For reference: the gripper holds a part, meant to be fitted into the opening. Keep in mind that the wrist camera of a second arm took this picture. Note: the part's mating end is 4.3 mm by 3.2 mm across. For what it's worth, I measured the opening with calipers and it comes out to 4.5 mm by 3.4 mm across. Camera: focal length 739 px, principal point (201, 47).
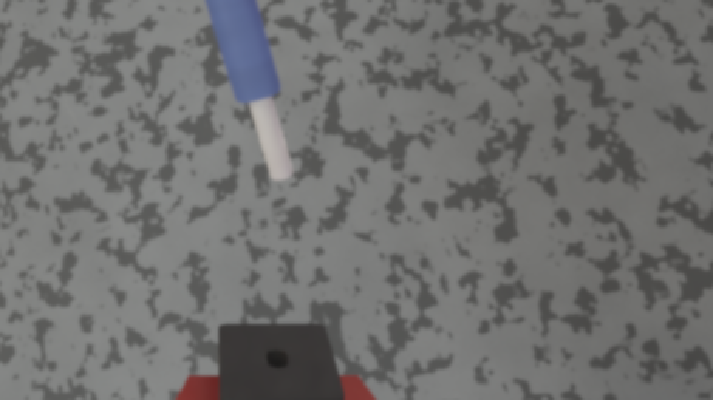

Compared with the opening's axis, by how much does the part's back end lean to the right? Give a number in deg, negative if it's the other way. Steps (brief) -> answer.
Tip at (281, 173)
20 mm back along its center line: (243, 42)
If it were straight, that would be at (285, 33)
The difference has a component of 41.2 px to the left
At about 7.45 px/mm, that's 41.2 / 7.45 = 5.5 mm
Its back end leans asin(5.5 / 20) = 16° that way, so its tip points to the right
Answer: -16
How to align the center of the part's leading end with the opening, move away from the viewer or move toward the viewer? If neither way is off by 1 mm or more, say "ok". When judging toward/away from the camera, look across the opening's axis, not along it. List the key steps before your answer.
Tip at (281, 173), opening at (277, 358)
Gap along the axis ≈ 30.0 mm
Pushed straight in, it lands at (277, 364)
Its miss has a component of 5.9 px toward the viewer
Scale that way ≈ 4.05 px/mm
Offset = 5.9 / 4.05 = 1.5 mm
Answer: Away
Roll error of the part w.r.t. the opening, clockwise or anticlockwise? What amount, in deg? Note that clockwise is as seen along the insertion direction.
Clockwise, 4°
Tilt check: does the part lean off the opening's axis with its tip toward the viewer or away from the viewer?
Away
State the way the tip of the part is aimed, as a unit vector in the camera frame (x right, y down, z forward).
[0.29, 0.92, 0.26]
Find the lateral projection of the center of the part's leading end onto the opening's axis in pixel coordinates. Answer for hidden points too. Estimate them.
(281, 169)
